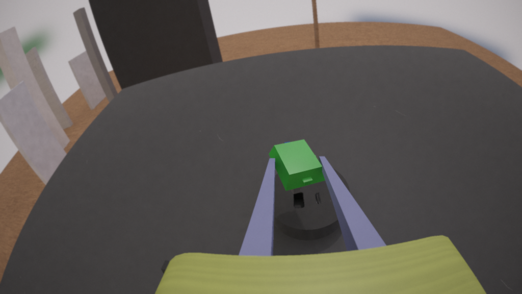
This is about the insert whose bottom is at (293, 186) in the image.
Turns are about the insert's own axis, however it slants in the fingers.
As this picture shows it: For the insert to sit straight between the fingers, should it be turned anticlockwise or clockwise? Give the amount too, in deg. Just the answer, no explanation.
18.6° clockwise
